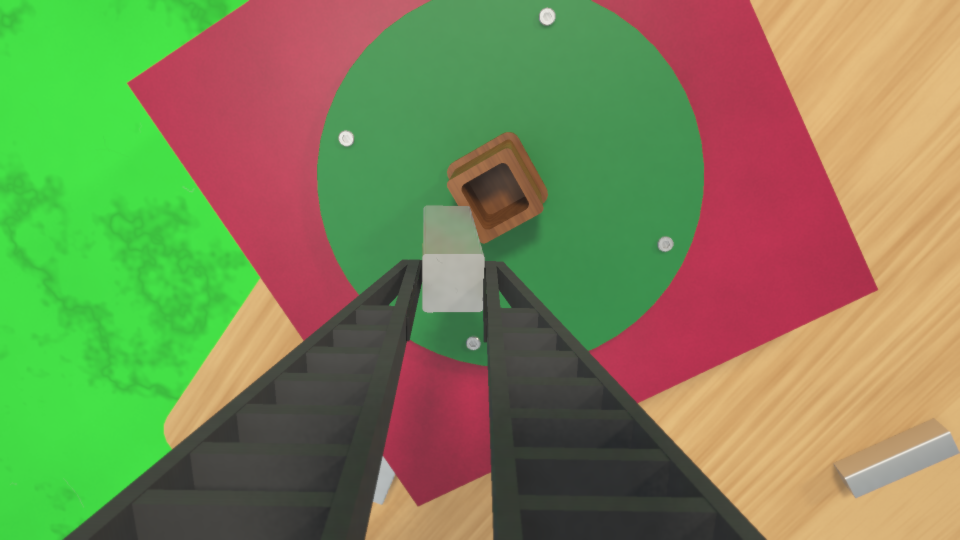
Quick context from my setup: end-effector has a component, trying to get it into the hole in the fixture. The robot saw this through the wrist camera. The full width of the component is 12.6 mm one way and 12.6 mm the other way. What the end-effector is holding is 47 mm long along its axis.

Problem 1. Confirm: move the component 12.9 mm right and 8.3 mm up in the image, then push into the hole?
No. Tilt the component's tail end 7.3° left, pivoting on its tip. Turn it 31.4° counterclockwise, as seen from its tail end. Then make that move, and guide it straight in.

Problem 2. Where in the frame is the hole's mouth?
[495, 196]

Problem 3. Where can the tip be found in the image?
[446, 228]

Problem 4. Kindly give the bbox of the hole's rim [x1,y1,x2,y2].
[458, 160, 531, 232]

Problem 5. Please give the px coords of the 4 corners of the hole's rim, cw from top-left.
[458, 186], [505, 160], [531, 206], [485, 232]

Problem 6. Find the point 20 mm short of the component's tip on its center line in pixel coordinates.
[449, 248]

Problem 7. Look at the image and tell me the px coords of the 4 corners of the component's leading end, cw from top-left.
[423, 205], [470, 205], [469, 251], [423, 251]

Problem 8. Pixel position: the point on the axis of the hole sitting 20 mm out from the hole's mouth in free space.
[492, 212]

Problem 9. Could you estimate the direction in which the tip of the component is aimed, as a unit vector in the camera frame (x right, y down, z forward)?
[-0.07, -0.29, 0.95]

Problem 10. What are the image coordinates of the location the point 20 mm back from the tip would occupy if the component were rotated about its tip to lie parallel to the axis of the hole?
[438, 248]

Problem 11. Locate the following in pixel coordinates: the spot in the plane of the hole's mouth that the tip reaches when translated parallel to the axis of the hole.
[448, 226]
